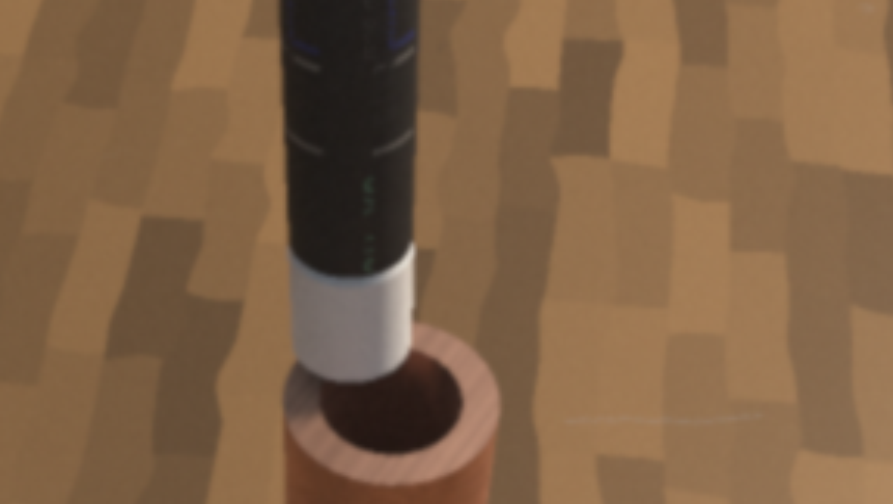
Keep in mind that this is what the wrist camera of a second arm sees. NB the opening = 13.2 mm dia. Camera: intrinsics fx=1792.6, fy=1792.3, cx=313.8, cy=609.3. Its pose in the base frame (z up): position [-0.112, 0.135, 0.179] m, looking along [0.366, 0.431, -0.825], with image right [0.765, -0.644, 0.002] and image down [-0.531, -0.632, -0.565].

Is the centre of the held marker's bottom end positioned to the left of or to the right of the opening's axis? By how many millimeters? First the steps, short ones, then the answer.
Lower end at (351, 347), opening at (391, 399)
Gap along the axis ≈ 0.5 mm
Pushed straight in, it lands at (351, 351)
Its miss has a component of 42.2 px to the left
Scale that way ≈ 10.8 px/mm
Offset = 42.2 / 10.8 = 3.9 mm
Answer: 3.9 mm left
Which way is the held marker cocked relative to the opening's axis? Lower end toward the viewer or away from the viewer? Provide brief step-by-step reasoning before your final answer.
If it were straight, the held marker would be seen about 43° from end-on
It's seen about 47° from end-on
Its top leans 47 - 43 = 4° away from the viewer, so its lower end points toward the viewer
Answer: toward
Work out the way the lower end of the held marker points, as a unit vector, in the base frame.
[-0.03, -0.07, -1.00]
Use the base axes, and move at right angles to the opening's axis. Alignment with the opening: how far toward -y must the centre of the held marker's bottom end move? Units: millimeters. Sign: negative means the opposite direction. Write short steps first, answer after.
Move to the right ≈ 3.9 mm, along [0.73, -0.68, 0.00]
Move away from the viewer ≈ -5.8 mm, along [0.68, 0.73, 0.00]
y: 3.9 × -0.68 + -5.8 × 0.73 = -6.9 mm
Answer: 6.9
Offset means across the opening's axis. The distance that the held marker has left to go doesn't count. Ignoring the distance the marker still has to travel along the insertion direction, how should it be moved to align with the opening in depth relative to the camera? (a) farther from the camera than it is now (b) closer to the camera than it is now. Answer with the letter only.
b
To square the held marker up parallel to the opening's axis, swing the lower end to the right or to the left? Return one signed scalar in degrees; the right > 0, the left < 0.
-1
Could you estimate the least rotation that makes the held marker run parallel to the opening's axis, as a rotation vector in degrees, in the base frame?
[4, -2, 0]
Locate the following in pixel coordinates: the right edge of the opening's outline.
(463, 402)
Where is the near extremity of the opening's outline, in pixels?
(389, 455)
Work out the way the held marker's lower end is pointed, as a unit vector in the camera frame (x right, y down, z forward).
[0.02, 0.62, 0.78]
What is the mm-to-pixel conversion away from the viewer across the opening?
8.3
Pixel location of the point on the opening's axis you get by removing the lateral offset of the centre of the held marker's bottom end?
(391, 396)
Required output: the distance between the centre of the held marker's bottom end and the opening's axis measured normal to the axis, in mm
7.0
